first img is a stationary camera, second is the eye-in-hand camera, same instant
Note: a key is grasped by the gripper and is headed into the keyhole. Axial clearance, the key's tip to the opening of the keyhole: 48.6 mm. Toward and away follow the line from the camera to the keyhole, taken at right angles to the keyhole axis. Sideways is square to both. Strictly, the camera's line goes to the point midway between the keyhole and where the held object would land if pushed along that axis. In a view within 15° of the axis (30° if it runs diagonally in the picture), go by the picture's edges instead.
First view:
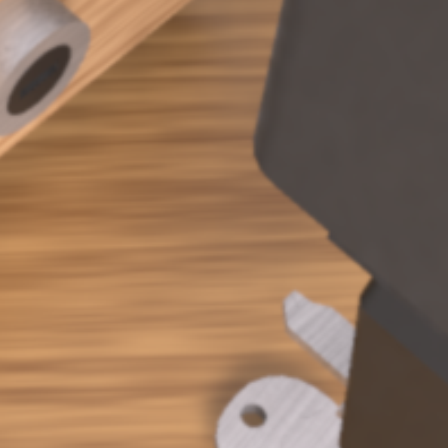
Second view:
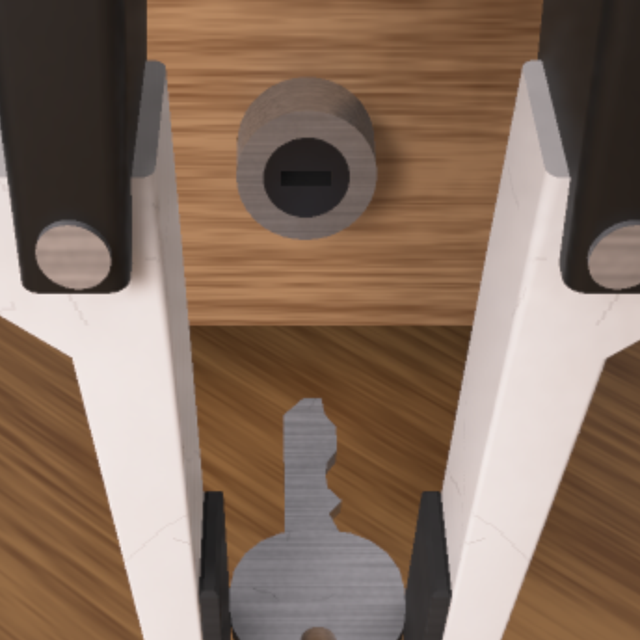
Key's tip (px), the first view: (288, 298)
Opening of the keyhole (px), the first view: (39, 79)
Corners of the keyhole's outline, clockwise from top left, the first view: (20, 90), (58, 60), (57, 69), (19, 99)
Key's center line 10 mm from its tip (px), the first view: (343, 347)
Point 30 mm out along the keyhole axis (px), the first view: (188, 211)
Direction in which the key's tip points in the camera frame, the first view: [-0.67, -0.59, 0.45]
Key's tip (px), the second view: (312, 404)
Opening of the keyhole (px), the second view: (306, 178)
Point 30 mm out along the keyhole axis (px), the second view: (309, 308)
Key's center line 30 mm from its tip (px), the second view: (316, 590)
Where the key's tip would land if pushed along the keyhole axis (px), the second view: (307, 178)
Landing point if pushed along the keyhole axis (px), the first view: (39, 79)
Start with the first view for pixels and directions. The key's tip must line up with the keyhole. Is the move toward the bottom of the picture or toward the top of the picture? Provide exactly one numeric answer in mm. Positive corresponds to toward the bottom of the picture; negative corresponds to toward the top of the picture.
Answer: 0.1
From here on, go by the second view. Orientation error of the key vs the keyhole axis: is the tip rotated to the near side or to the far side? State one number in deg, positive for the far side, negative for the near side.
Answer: -0.1
